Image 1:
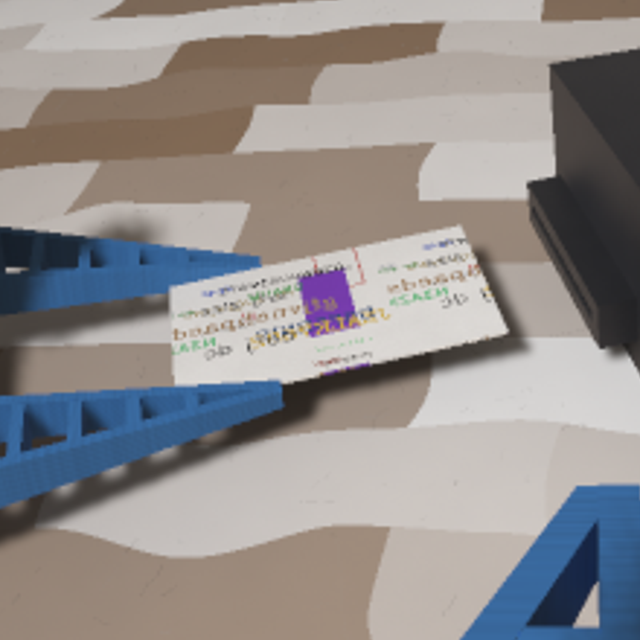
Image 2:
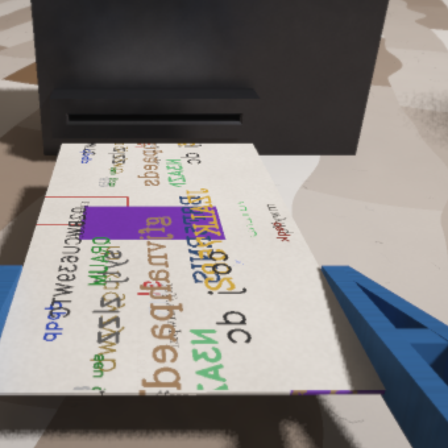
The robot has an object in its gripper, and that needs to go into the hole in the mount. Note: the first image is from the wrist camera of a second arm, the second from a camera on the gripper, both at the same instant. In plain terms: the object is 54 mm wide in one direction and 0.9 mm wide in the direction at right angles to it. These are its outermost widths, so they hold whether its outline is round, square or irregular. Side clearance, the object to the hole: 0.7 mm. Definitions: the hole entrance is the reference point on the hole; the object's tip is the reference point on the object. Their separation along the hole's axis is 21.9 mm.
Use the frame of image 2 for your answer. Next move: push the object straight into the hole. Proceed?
Yes. It's lined up and straight, so guide it straight in.

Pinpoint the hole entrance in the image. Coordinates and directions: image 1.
(560, 260)

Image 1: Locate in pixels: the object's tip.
(483, 276)

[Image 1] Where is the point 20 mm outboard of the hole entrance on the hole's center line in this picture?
(490, 275)

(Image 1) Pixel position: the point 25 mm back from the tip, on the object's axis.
(393, 295)

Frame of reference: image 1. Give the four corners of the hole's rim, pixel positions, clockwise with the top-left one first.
(533, 207), (591, 312), (591, 319), (533, 214)

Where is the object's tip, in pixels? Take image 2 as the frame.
(157, 144)

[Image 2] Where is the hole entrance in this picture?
(154, 118)

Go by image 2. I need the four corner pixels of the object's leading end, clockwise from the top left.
(66, 143), (247, 143), (247, 146), (67, 146)

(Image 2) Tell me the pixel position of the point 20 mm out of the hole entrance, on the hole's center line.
(156, 143)

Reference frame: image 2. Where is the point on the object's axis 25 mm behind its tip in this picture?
(161, 185)

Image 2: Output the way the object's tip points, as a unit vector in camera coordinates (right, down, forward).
[0.00, -0.45, 0.89]

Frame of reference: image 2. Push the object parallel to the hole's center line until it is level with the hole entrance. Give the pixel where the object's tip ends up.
(154, 118)

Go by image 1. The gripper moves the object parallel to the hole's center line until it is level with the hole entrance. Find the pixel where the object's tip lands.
(560, 259)
